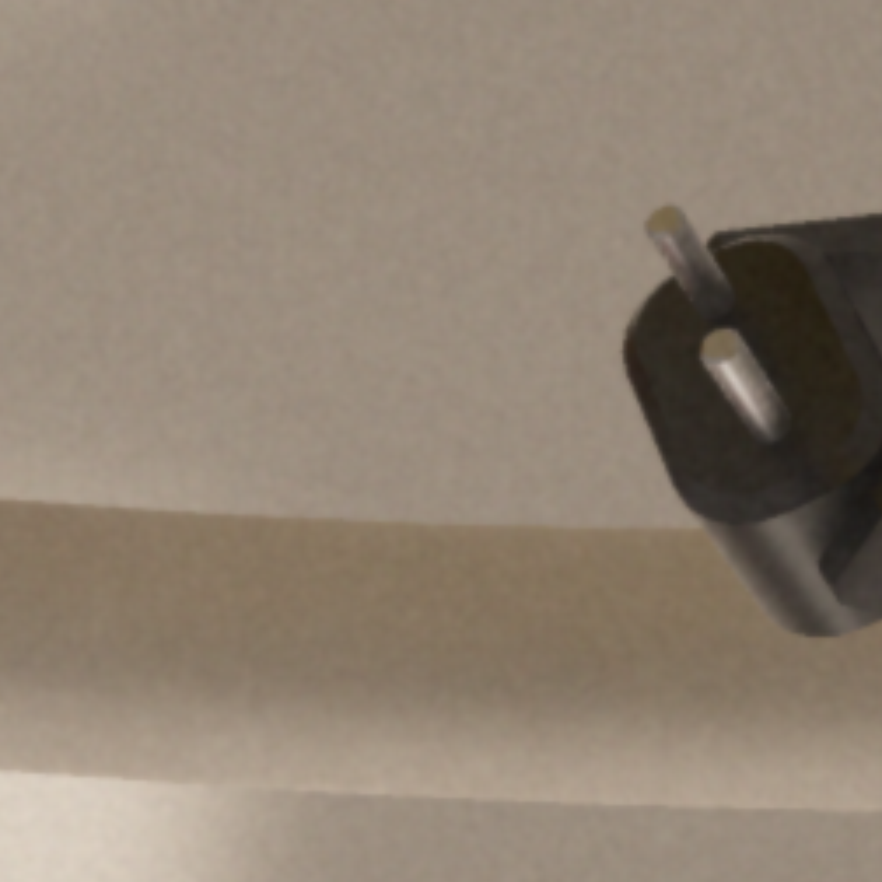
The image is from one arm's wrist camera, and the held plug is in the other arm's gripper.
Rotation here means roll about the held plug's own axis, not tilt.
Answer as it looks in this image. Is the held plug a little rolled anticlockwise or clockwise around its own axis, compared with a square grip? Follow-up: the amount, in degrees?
clockwise, 7°
